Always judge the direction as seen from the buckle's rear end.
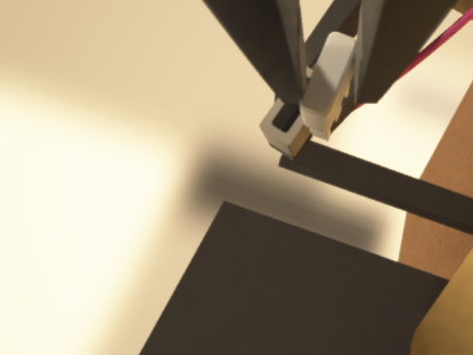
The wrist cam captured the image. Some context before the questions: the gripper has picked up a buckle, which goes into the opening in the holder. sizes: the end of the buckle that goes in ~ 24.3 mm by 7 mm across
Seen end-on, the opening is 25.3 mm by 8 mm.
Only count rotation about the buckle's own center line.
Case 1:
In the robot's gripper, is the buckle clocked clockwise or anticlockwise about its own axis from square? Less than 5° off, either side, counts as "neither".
clockwise
